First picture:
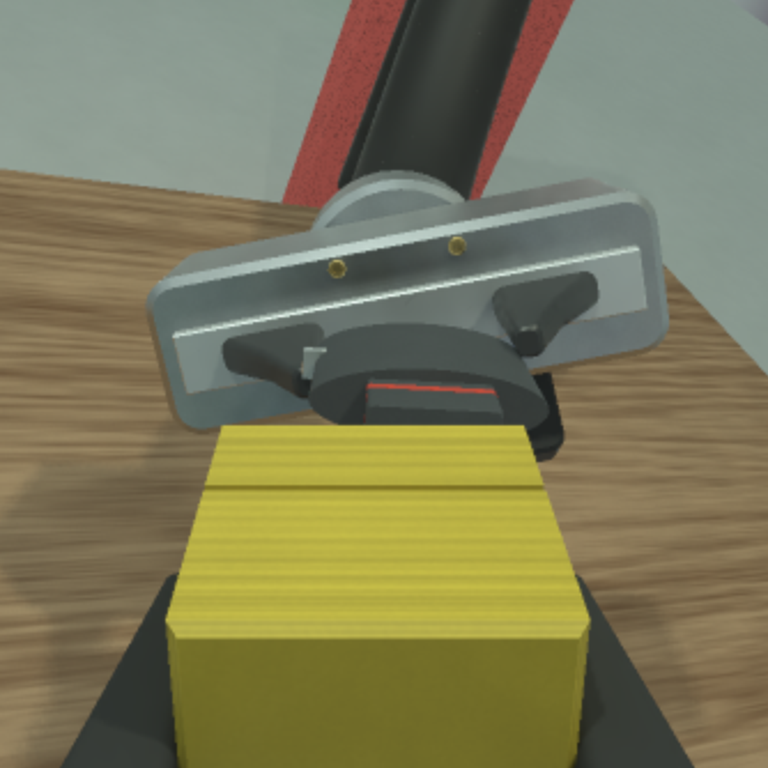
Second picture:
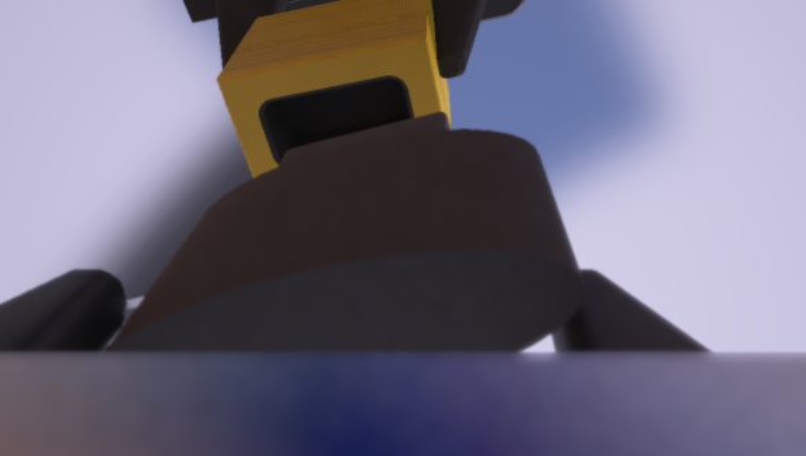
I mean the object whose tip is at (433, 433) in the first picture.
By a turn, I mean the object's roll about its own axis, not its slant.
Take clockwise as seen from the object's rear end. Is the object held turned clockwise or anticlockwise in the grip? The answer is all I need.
anticlockwise

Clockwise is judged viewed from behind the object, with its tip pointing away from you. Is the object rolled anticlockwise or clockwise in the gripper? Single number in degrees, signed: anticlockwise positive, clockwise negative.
14

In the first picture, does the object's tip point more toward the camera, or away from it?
toward
